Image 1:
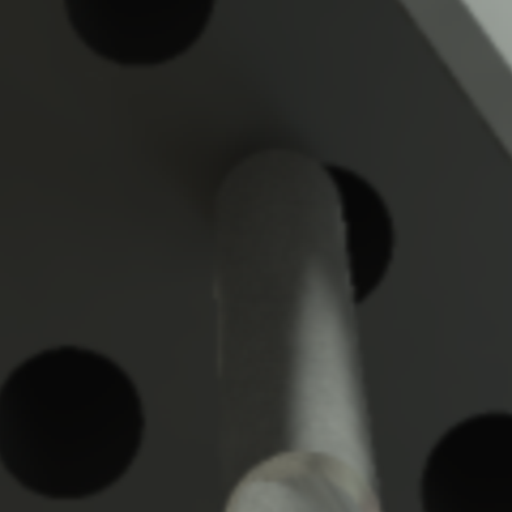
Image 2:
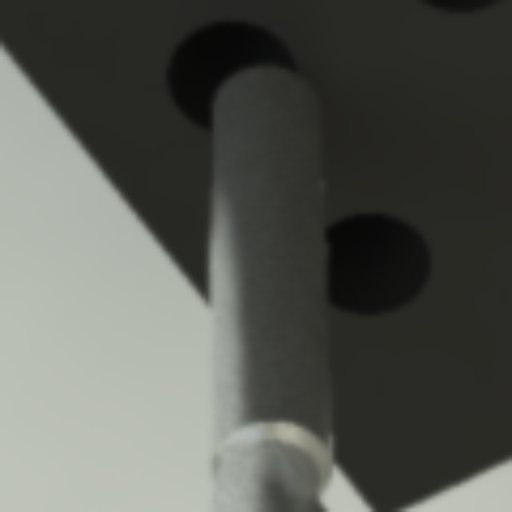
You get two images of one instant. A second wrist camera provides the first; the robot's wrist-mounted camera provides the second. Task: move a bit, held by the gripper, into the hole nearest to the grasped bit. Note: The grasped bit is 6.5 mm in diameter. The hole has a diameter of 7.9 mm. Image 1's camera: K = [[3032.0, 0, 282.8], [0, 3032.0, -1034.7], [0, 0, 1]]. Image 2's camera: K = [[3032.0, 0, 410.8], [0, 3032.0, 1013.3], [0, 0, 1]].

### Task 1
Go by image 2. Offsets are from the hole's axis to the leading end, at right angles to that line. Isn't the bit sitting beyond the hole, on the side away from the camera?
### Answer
Yes
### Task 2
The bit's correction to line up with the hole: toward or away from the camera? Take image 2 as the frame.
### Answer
Toward
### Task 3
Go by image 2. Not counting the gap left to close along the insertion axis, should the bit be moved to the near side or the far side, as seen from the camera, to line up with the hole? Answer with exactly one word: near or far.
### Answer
near
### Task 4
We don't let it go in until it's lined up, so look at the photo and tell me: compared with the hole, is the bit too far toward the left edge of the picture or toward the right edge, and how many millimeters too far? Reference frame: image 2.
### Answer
Toward the right edge, 2 mm
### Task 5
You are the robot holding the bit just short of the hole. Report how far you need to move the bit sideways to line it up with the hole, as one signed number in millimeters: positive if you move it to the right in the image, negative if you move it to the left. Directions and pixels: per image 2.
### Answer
-2 mm
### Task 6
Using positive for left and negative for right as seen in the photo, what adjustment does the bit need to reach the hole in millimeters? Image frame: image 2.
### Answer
+2 mm
